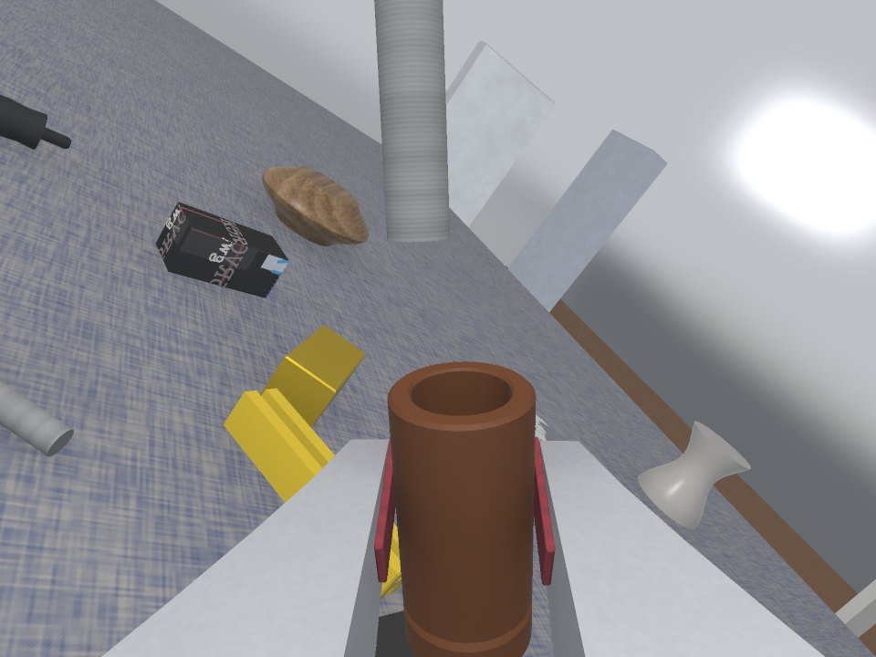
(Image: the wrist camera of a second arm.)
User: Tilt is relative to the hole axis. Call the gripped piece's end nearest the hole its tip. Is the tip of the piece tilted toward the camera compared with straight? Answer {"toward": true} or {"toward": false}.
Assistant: {"toward": true}

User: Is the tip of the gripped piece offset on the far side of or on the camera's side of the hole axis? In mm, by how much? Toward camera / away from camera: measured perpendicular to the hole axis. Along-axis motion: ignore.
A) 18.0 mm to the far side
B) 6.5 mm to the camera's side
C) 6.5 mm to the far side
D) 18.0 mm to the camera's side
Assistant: A

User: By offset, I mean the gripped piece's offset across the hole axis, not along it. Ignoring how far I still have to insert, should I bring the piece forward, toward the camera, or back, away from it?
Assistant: I should bring it forward.

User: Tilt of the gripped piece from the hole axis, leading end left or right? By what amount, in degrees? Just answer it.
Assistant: 0°

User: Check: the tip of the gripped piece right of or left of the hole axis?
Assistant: left

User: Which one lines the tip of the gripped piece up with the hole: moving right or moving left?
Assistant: right

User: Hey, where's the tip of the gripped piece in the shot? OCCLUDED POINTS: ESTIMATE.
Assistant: (418, 239)

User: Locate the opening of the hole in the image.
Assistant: (461, 389)

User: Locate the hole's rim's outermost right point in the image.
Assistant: (511, 387)

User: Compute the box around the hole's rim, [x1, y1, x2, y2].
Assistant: [410, 368, 511, 414]

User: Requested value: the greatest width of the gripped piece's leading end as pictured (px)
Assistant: 63

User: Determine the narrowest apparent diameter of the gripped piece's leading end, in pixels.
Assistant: 5

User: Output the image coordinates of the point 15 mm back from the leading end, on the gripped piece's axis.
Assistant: (413, 109)

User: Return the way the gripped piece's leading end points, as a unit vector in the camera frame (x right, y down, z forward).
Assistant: [0.04, 0.97, 0.22]

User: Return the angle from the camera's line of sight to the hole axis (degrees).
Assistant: 64

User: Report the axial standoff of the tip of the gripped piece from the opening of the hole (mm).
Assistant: 11.6

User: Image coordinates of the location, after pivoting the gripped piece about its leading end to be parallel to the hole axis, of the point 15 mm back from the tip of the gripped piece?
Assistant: (411, 108)

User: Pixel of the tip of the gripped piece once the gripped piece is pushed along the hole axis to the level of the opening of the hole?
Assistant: (423, 328)
